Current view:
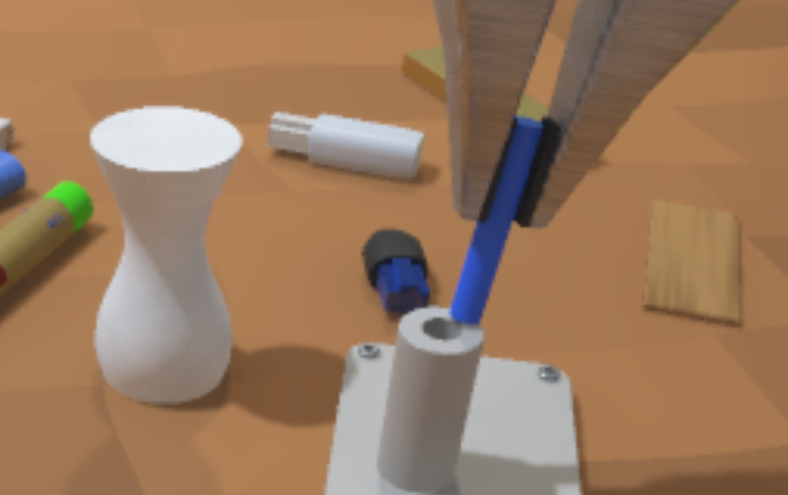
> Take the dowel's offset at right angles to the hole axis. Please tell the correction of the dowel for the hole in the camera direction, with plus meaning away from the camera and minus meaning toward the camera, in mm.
-5 mm
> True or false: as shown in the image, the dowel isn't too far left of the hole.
True
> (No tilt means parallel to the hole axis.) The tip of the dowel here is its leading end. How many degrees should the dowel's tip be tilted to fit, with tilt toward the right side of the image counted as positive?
5°
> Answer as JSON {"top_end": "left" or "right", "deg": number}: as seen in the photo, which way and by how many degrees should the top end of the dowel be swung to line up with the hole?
{"top_end": "left", "deg": 5}
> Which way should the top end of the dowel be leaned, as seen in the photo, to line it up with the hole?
Left
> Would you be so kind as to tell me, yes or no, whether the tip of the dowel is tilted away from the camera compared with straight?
No
